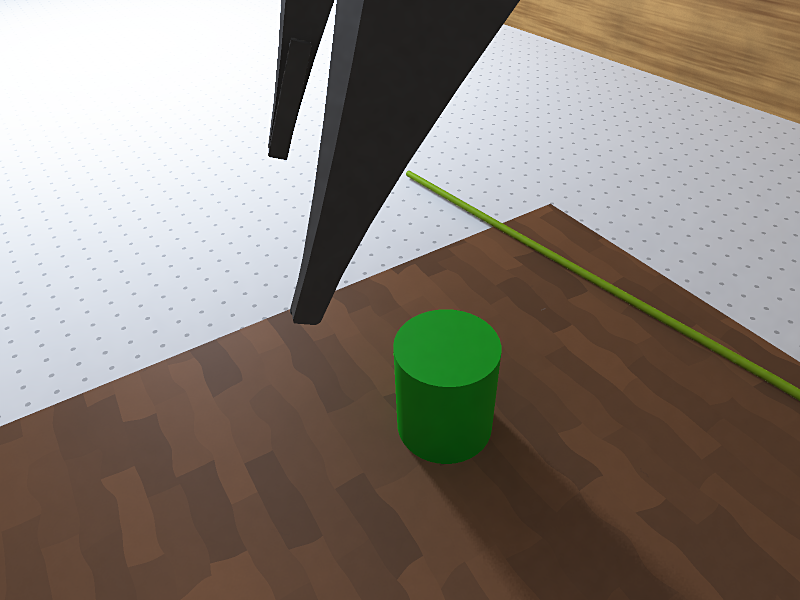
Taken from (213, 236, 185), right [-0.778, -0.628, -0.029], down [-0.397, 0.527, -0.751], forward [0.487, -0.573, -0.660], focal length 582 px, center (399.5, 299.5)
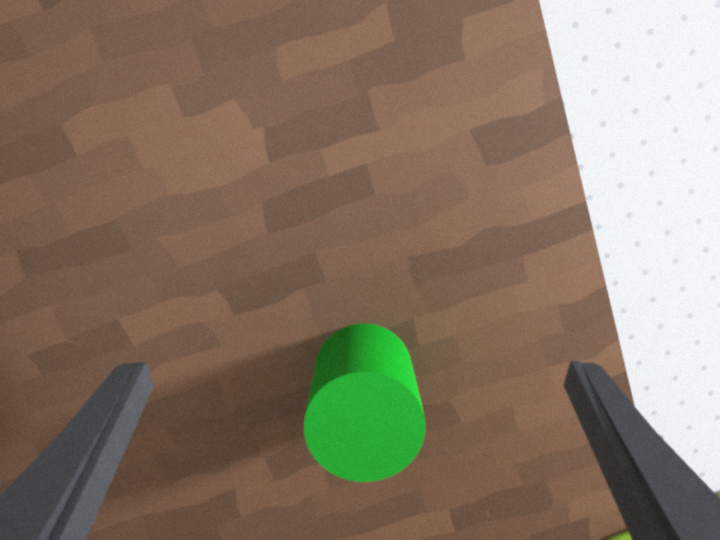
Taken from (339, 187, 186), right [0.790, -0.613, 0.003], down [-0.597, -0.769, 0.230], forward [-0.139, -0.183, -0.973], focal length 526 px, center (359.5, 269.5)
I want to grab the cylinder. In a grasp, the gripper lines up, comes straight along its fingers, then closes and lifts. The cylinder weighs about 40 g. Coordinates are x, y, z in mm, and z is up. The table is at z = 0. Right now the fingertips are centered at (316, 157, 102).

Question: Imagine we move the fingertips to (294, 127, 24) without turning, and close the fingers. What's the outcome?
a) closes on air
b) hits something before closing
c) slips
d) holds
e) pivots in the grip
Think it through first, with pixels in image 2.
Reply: Open fingertips: (252, 378) and (466, 378)
Their height above the table: 24 mm
Way in: clear.
The fingers overlap it by 21 mm from their tips.
Width at the pads: 35 mm
Once gripped, the pads press on it head-on.
Weight: about 40 g
Center of mass: (363, 395)
The pads can hold that.
Answer: d

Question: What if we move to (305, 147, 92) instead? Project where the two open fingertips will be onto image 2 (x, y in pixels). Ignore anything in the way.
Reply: (163, 423) and (524, 423)

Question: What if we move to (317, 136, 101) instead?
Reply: (236, 453) and (632, 452)
